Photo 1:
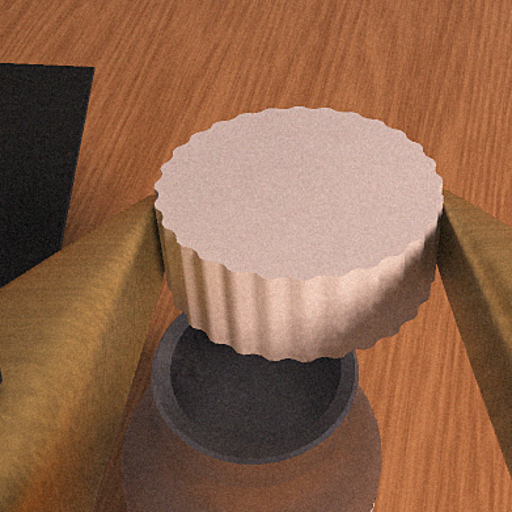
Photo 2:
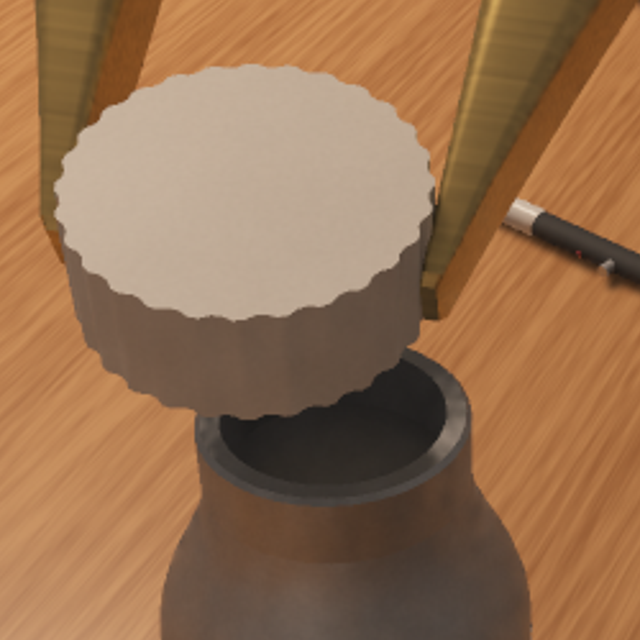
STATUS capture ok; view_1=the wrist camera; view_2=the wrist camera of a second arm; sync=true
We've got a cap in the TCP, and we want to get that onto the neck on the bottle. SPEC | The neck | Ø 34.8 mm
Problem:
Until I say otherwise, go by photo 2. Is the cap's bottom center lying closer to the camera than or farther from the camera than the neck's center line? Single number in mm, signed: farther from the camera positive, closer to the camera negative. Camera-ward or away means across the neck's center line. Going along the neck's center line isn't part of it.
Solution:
-3.4
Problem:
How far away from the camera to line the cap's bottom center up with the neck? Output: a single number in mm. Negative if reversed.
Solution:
3.4
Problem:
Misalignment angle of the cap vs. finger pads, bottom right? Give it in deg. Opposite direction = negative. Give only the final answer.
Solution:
0
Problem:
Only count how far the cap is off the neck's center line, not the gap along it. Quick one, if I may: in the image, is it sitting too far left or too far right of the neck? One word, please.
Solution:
left
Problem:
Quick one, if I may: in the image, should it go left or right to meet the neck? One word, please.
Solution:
right
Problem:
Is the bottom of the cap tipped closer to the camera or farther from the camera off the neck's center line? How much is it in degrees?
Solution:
12 degrees farther
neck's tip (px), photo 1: (256, 366)
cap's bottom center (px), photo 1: (302, 261)
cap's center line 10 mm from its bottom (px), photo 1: (301, 211)
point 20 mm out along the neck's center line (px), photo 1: (258, 297)
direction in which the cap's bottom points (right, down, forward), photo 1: [-0.05, 0.77, 0.64]
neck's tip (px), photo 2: (332, 412)
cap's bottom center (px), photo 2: (254, 285)
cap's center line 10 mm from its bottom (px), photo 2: (248, 220)
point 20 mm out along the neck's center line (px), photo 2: (323, 276)
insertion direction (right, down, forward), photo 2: [0.02, 0.76, 0.65]
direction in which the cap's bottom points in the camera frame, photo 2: [0.00, 0.61, 0.79]
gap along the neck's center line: 21.7 mm
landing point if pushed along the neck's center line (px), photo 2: (268, 434)
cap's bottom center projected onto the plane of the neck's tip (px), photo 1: (296, 337)
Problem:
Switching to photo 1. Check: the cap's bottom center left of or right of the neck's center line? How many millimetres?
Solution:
6.4 mm right
